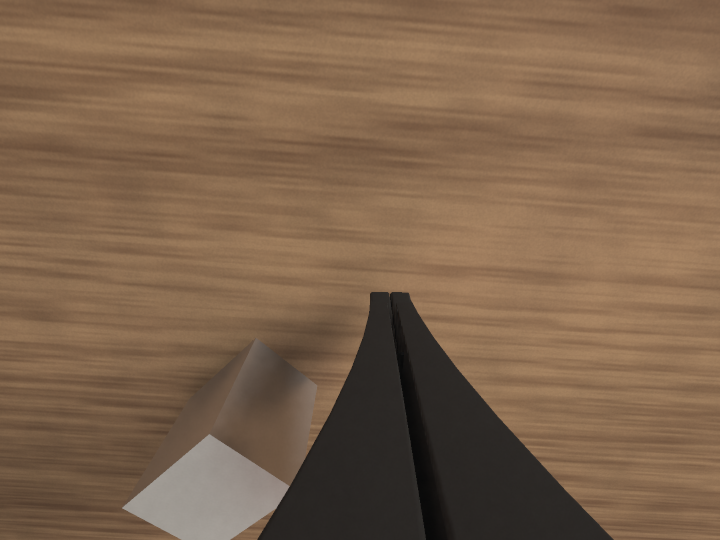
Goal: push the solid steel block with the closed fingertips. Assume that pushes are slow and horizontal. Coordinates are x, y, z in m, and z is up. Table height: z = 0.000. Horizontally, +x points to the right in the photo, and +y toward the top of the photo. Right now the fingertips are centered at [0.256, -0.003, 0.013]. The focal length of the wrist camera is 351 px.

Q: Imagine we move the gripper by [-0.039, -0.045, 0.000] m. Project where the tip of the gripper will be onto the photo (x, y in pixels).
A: [286, 412]

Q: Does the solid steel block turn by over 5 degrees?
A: Yes

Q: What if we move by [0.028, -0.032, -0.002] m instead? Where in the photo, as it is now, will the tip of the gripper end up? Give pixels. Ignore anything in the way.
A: [458, 386]
